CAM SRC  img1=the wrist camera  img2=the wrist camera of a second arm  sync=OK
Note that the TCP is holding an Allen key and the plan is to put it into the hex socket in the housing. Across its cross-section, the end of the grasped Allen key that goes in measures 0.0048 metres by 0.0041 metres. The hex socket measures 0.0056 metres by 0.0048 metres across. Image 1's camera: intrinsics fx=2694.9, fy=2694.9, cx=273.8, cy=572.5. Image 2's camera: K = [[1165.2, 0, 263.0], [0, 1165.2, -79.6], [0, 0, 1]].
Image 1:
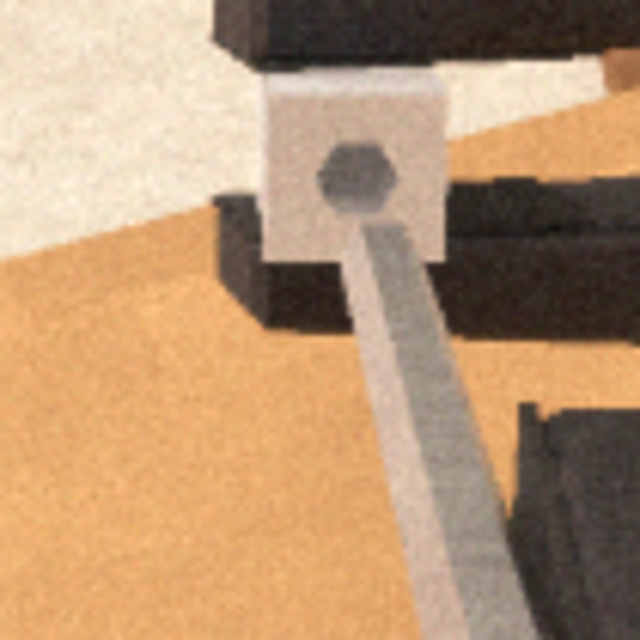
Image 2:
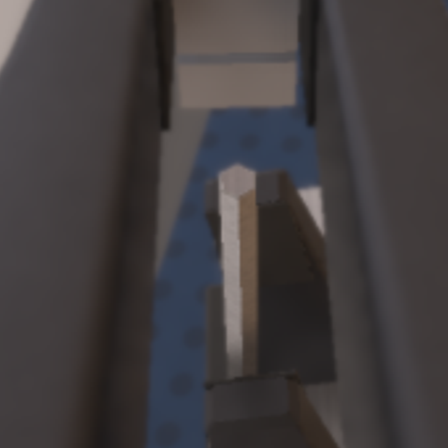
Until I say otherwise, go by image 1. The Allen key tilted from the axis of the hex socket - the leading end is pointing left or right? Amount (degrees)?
0°
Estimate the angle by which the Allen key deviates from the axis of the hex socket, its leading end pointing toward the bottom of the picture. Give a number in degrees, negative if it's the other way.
0
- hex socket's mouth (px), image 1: (356, 179)
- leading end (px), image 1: (379, 256)
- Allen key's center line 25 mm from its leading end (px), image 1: (414, 380)
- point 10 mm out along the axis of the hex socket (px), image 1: (366, 213)
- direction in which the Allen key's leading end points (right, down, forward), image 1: [-0.03, -0.35, 0.94]
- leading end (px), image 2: (237, 180)
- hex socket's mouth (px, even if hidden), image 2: (237, 59)
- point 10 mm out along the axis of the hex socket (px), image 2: (238, 118)
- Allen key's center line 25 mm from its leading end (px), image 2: (240, 288)
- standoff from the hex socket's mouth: 22.1 mm
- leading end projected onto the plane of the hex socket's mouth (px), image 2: (234, 59)
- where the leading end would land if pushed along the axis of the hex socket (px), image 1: (356, 175)
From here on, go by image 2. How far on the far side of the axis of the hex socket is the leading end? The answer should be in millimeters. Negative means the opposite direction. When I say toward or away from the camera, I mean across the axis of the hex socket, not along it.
0.0
